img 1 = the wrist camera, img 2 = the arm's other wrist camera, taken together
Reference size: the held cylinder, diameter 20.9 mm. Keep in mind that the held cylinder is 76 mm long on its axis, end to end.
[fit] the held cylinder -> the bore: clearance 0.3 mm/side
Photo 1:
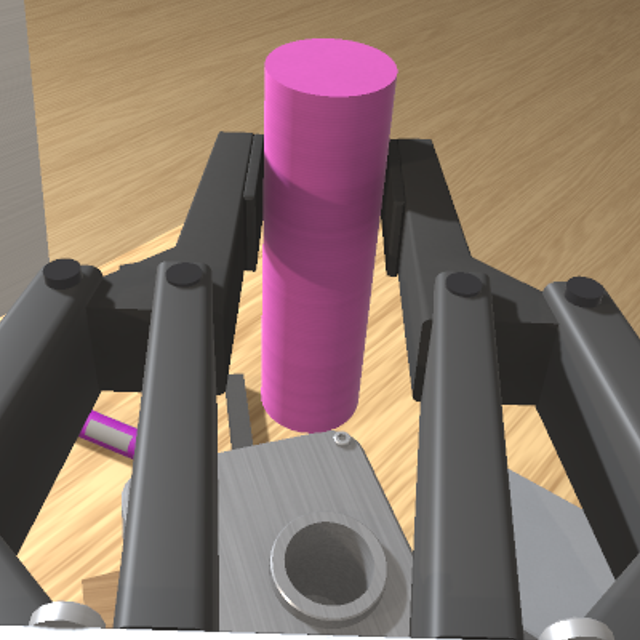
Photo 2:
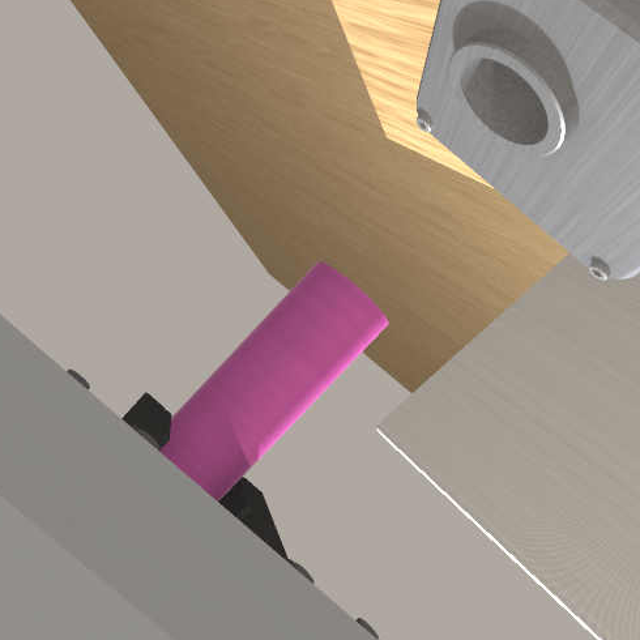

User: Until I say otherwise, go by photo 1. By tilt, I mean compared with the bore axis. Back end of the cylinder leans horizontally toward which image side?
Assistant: Left

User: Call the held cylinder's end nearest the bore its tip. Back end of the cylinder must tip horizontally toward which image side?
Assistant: Right

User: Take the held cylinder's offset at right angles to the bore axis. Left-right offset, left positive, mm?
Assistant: 11.8 mm

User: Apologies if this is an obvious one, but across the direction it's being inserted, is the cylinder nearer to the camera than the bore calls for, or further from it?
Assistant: further
